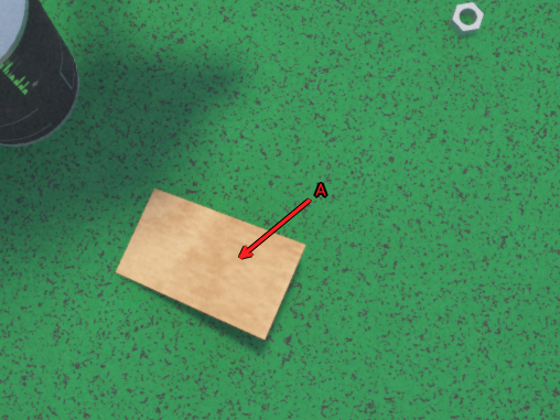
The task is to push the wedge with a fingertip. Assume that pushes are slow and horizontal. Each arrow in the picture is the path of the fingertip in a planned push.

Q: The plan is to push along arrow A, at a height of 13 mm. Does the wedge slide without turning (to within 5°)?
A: Yes
